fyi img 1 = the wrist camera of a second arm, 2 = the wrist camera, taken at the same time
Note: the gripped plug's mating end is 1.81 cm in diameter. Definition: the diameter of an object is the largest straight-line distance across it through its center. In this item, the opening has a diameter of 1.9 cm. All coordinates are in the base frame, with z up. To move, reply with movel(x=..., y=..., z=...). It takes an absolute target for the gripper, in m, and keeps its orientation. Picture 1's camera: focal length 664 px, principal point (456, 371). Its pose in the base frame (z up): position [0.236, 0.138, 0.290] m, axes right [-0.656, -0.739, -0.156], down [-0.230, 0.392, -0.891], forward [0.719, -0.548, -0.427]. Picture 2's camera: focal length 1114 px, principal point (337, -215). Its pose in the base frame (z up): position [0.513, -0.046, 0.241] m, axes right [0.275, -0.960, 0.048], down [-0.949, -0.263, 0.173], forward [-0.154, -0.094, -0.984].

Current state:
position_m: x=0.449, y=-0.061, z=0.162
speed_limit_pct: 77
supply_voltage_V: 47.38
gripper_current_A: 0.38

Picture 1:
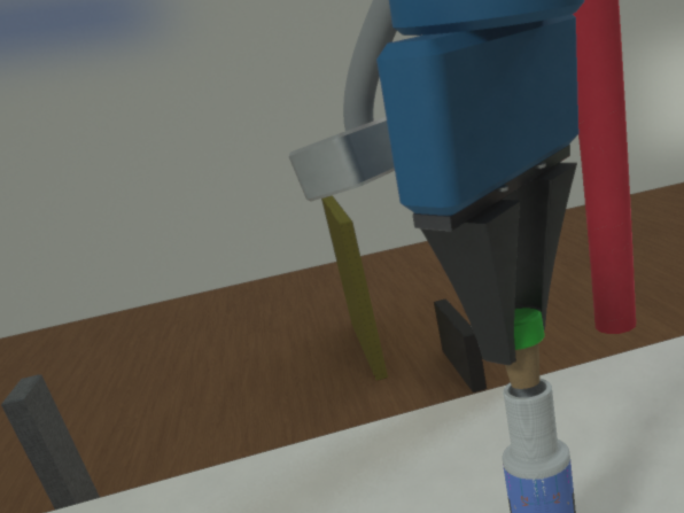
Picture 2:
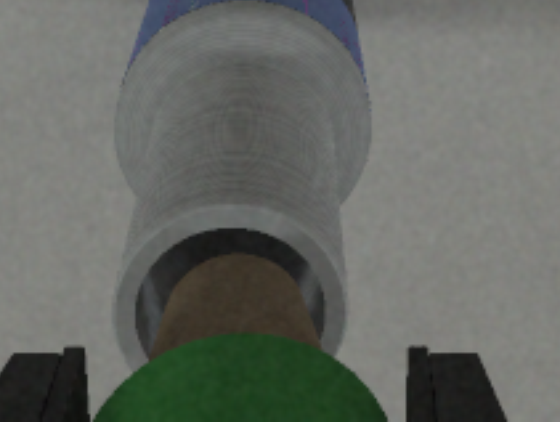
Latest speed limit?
77%
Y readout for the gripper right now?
-0.061
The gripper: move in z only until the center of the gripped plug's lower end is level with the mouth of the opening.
movel(x=0.449, y=-0.061, z=0.160)
